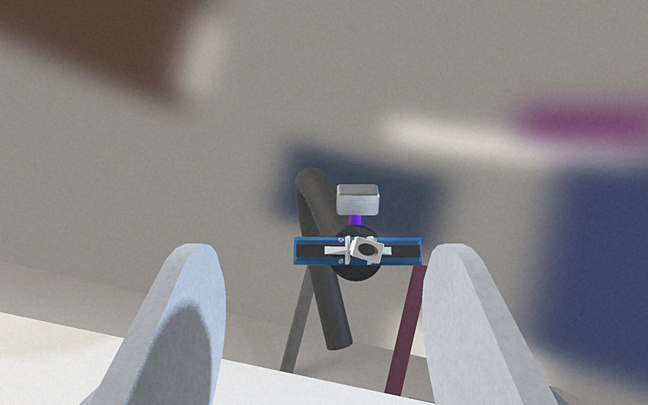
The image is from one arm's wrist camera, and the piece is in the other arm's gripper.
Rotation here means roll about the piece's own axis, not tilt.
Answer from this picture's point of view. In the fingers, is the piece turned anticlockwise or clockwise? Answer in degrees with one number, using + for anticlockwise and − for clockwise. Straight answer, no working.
-16

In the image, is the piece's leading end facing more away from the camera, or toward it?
toward

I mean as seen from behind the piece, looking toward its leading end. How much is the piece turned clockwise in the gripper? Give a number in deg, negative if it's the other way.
-16

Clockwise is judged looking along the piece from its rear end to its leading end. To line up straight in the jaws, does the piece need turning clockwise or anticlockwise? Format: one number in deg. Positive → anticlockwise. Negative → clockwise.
-16
